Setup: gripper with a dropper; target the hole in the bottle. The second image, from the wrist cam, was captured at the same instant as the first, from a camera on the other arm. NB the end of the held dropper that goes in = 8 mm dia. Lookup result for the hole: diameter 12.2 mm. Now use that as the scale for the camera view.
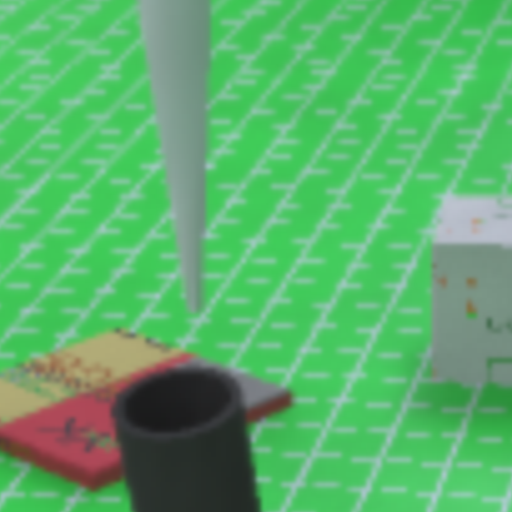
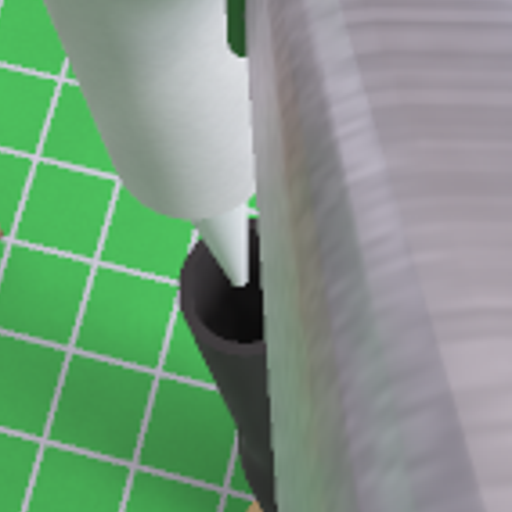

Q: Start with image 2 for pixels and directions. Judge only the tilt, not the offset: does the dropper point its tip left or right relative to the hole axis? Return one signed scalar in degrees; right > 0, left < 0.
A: -1

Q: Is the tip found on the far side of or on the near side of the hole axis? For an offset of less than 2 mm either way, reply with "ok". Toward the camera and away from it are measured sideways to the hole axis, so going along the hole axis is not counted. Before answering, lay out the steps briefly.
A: Image 2: tip at x=239, y=278, hole at x=248, y=285
Image 1: tip at x=194, y=309, hole at x=176, y=401
Let g be the gap along the axis, d the offset away from image 2's camera, and s the offset to the right in image 2
s ≈ -0.5 mm
In image 2 it looks 0.9 mm out along the axis: 0.4 g + 0.92 d = 0.9
In image 1 it looks 9.4 mm out along the axis: 0.85 g - 0.14 d + 0.51 s = 9.4
Solving: g = 10.8 mm, d = -3.7 mm
So: near side

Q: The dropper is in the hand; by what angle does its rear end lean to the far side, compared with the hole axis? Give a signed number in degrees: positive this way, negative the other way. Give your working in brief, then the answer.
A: If it were straight, the dropper would be seen about 24° from end-on
It's seen about 18° from end-on
Its rear end leans 24 - 18 = 6° to the near side, so its tip points to the far side
So: -6
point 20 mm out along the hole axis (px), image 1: x=146, y=242
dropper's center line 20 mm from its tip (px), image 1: x=183, y=133
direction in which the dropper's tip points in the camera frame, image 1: [0.04, 0.80, 0.59]
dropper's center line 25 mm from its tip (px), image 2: x=212, y=192
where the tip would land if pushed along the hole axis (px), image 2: x=256, y=320
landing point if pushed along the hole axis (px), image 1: x=209, y=393
